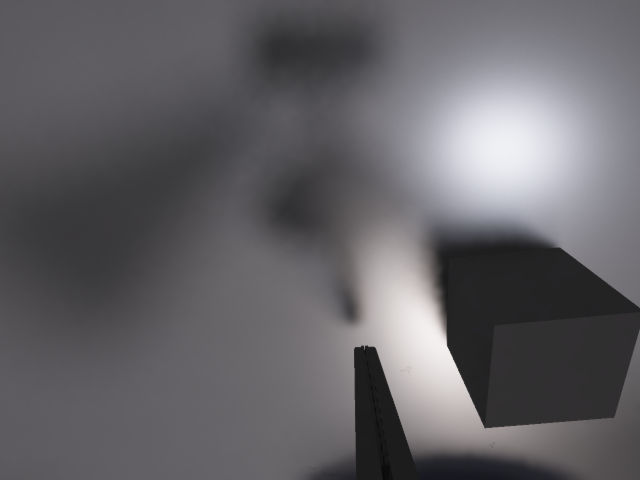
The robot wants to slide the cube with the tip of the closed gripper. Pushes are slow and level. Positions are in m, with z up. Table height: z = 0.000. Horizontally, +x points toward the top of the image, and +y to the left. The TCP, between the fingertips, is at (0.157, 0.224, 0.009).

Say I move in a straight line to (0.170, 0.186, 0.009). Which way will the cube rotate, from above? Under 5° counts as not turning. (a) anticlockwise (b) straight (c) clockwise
b

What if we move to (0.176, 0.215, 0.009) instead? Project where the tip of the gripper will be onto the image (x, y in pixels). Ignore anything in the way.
(400, 299)

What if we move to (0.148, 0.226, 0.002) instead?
(353, 362)

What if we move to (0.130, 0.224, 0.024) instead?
(365, 468)
